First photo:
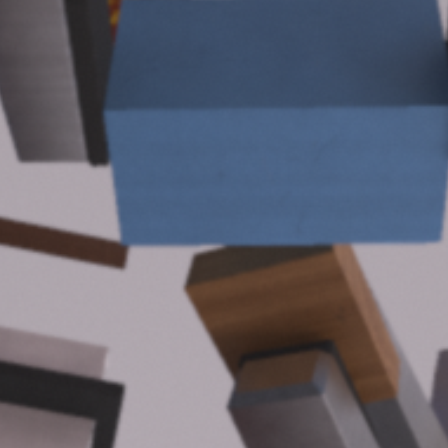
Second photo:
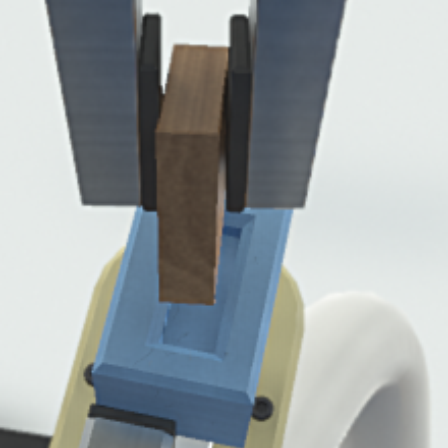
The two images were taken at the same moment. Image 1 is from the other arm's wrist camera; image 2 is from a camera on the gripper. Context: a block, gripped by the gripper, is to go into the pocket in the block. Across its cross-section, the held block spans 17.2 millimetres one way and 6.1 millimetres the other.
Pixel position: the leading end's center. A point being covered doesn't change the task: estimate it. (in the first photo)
[260, 251]
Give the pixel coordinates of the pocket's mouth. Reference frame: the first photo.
[274, 187]
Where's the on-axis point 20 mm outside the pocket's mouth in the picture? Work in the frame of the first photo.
[276, 330]
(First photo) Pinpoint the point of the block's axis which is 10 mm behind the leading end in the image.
[294, 321]
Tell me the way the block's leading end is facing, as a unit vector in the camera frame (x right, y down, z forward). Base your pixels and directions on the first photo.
[-0.38, -0.69, -0.62]
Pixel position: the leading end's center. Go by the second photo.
[192, 256]
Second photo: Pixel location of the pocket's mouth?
[202, 278]
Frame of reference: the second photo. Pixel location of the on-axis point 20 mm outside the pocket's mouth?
[209, 184]
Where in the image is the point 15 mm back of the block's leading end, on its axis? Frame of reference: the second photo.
[194, 141]
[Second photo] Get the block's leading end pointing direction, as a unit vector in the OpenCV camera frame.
[-0.02, 0.68, 0.73]
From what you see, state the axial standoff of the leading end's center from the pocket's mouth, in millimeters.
7.6
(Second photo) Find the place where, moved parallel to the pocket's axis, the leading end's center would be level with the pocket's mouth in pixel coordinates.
[191, 288]
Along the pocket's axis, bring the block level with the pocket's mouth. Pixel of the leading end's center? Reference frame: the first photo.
[258, 193]
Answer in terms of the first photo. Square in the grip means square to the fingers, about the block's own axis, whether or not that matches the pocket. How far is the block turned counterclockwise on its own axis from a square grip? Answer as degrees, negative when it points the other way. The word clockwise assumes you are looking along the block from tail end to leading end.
-4
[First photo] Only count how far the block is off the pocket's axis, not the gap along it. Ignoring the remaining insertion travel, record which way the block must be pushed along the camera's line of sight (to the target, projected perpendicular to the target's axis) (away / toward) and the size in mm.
Away, 1.0 mm
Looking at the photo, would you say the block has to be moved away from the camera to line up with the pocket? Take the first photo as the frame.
Yes
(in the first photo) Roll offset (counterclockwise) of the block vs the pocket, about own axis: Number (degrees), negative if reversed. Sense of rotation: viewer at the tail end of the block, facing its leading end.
7
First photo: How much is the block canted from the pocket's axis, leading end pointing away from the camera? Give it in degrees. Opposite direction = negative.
6
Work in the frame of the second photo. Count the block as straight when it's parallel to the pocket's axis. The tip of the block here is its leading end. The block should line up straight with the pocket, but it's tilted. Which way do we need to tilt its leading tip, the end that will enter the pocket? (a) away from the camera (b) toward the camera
a
